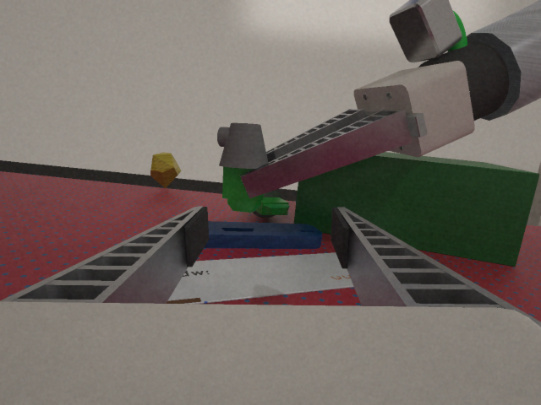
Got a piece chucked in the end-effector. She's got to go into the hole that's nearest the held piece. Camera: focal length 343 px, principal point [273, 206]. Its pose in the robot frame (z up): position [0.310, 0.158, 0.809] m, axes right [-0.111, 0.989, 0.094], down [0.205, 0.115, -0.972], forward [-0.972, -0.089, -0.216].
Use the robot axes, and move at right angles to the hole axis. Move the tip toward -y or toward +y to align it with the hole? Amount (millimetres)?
4.5 mm -y
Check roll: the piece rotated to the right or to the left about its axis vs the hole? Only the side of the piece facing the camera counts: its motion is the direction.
Left
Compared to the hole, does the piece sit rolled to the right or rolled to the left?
Left
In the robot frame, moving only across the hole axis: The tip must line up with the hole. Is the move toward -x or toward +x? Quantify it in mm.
Hard to tell from this view: somewhere between 16.0 mm -x and 6.0 mm -x. A closer look or another angle would help.
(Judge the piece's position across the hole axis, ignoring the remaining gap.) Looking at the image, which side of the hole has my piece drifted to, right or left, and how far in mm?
Right, 2.2 mm
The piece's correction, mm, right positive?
-2.2 mm
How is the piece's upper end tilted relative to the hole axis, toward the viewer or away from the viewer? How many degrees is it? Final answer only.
2 deg away
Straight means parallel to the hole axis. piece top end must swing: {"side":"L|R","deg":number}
{"side":"R","deg":2}
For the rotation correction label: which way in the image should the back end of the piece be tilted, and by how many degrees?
Right, 2°
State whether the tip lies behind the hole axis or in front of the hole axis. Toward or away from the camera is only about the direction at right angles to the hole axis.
In front
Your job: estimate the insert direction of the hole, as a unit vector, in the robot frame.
[0.00, 0.00, -1.00]
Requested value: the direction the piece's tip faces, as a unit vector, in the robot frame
[0.03, 0.05, -1.00]
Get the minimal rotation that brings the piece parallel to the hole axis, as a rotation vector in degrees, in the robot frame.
[-3, 2, 0]
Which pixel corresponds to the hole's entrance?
[238, 229]
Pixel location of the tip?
[242, 211]
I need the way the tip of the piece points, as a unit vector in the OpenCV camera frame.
[-0.05, 0.98, 0.18]
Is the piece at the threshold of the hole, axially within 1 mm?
No
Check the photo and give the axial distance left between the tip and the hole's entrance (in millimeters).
18.3
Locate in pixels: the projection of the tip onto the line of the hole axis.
[240, 206]
